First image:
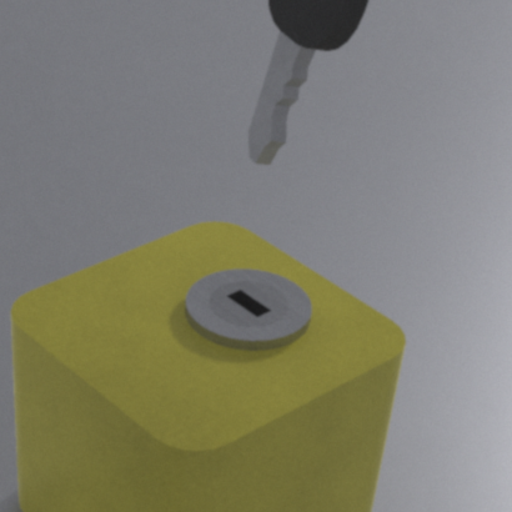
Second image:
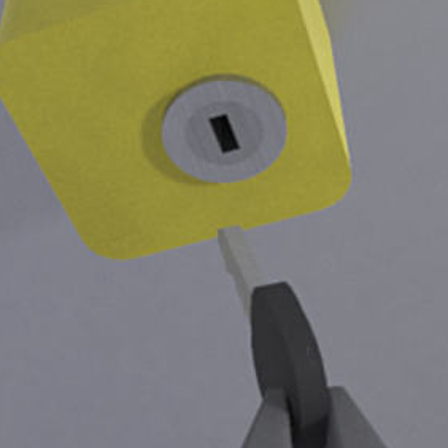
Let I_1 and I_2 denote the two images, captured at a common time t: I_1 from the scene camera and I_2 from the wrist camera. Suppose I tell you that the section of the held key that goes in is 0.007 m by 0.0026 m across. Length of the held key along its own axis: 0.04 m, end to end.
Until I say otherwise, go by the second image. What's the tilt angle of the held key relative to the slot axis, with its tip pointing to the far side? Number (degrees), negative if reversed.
2

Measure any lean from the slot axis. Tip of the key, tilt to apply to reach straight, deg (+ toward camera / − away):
2°

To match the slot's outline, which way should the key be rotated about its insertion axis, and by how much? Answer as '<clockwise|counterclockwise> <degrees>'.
counterclockwise 18

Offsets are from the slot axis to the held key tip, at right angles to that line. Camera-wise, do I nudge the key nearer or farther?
farther

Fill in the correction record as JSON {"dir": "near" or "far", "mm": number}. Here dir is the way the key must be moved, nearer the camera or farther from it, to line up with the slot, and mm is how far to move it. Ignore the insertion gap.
{"dir": "far", "mm": 1}

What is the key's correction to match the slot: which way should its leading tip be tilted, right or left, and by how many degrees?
Right, 15 degrees
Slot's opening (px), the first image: (248, 303)
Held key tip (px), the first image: (259, 161)
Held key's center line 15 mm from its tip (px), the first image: (290, 64)
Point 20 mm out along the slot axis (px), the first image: (259, 194)
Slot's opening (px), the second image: (224, 133)
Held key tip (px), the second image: (226, 232)
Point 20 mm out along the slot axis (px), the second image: (227, 213)
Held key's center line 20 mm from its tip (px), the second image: (266, 323)
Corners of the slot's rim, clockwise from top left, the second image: (207, 118), (226, 113), (240, 148), (222, 153)
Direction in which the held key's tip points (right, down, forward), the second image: [-0.26, -0.66, 0.70]
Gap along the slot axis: 25 mm
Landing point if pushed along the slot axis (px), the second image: (222, 130)
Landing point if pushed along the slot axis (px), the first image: (245, 301)

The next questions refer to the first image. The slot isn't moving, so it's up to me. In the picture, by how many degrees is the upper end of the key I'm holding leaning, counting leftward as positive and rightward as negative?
-12°

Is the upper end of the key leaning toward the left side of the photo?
No
